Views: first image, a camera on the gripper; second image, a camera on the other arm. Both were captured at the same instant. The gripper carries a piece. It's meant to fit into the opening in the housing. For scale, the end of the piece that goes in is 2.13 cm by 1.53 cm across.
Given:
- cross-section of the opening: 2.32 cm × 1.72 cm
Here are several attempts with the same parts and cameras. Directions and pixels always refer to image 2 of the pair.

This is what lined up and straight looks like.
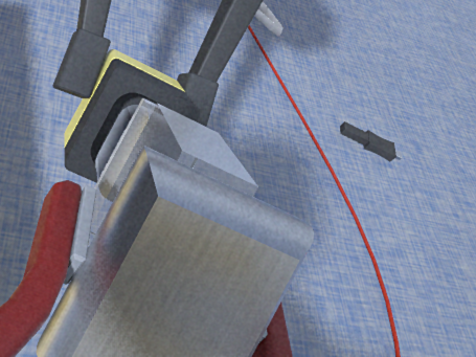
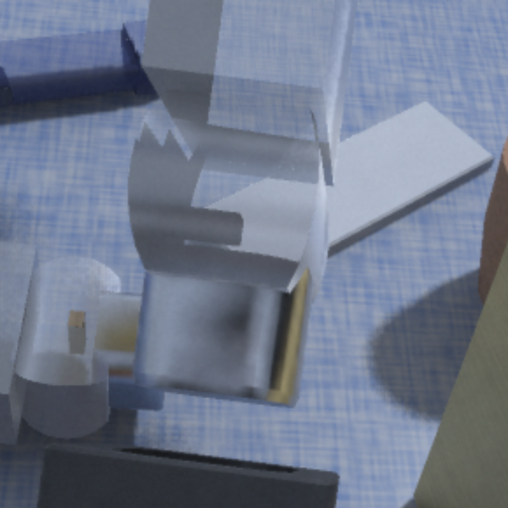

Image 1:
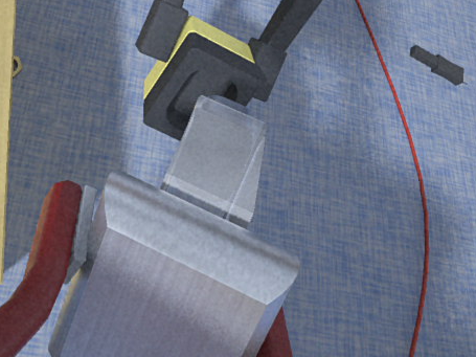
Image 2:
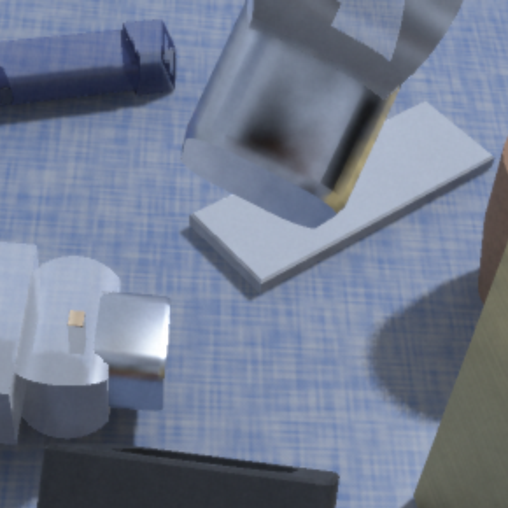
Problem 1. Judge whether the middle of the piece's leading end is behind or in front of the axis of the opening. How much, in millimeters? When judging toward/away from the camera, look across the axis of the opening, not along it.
in front, 8 mm

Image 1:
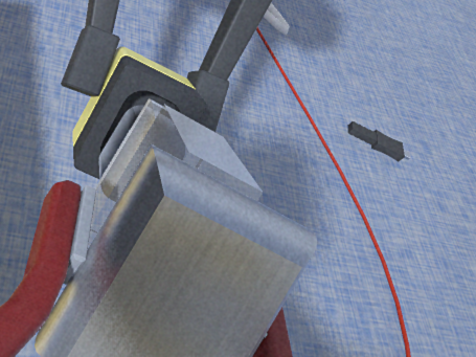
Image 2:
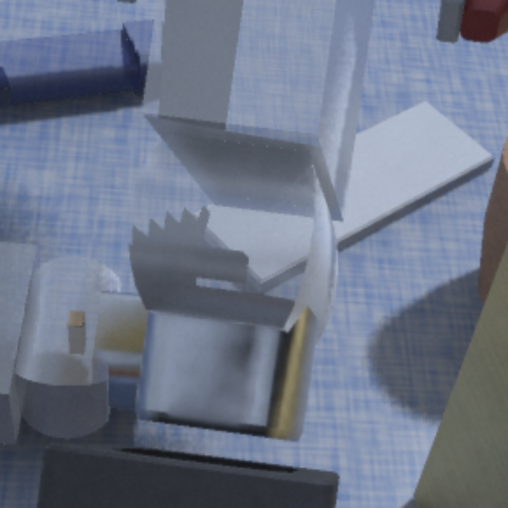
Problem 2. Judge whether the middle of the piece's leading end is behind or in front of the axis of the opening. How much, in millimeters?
behind, 2 mm

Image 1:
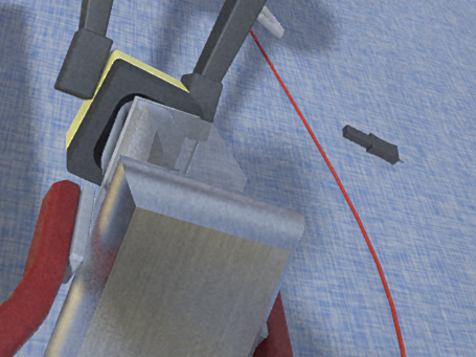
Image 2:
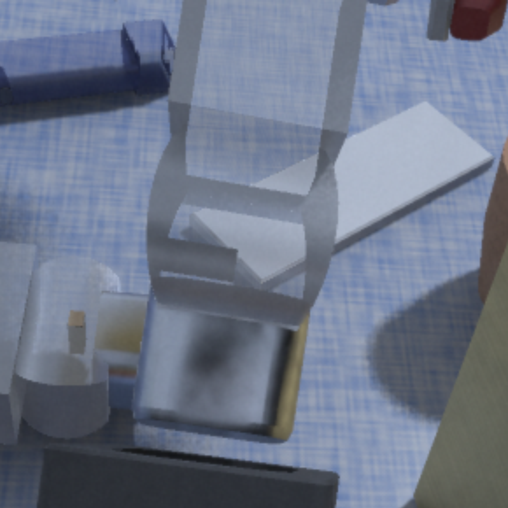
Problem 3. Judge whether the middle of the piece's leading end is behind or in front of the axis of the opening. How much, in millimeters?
0 mm
